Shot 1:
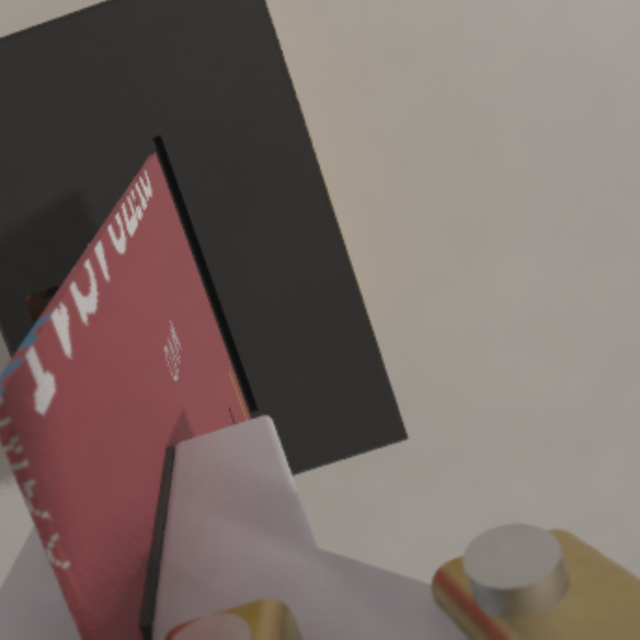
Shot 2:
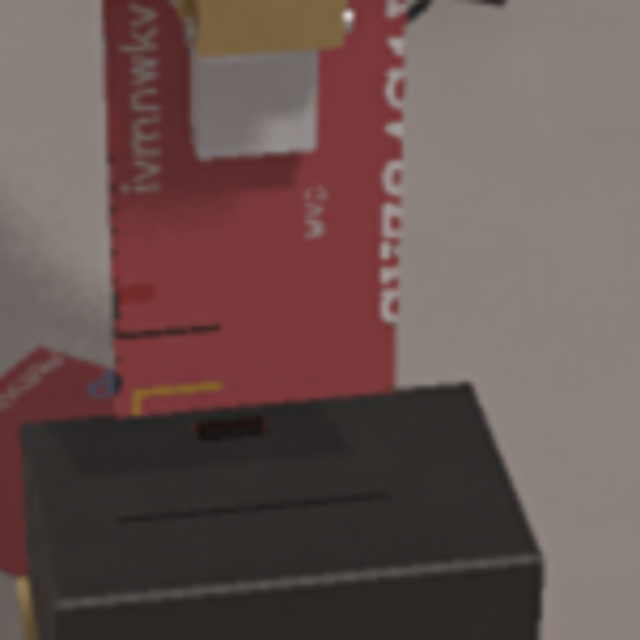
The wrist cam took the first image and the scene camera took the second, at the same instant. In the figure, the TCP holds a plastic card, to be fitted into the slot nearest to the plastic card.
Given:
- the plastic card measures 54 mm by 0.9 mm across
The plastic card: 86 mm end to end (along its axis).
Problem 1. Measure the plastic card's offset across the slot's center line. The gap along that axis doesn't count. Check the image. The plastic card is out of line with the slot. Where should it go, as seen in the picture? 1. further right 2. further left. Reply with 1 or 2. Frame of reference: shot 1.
2
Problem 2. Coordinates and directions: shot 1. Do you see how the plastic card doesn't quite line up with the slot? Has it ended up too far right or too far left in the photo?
It's ended up too far right.
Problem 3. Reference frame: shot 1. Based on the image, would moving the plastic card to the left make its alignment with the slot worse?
No
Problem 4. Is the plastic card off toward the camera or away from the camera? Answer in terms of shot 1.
toward the camera
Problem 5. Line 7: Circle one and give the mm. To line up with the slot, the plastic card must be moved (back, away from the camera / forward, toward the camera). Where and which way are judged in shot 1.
Back, away from the camera, 0.8 mm
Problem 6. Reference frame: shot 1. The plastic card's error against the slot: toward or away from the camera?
Toward
